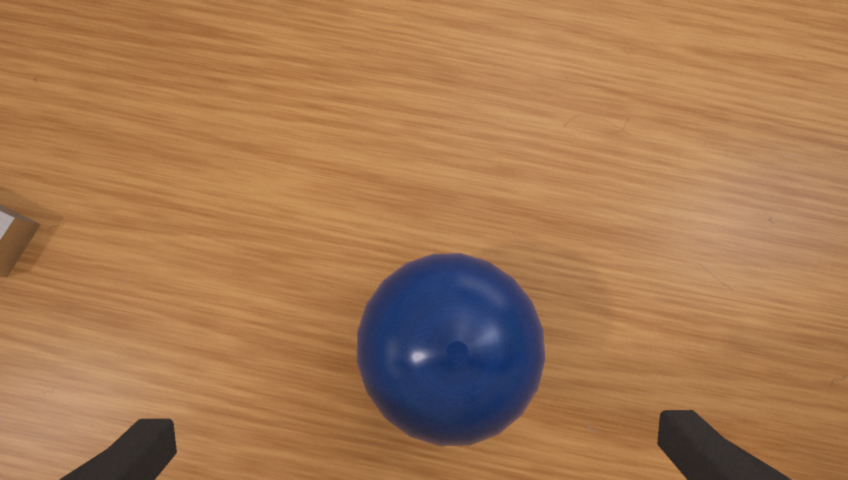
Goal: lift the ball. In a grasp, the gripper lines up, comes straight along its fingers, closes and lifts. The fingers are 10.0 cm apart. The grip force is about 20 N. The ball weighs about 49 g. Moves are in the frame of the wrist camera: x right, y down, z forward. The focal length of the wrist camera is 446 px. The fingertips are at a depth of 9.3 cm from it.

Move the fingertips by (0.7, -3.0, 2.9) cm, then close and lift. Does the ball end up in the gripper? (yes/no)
no

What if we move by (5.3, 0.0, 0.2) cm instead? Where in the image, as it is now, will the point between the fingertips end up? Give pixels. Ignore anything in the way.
(667, 426)
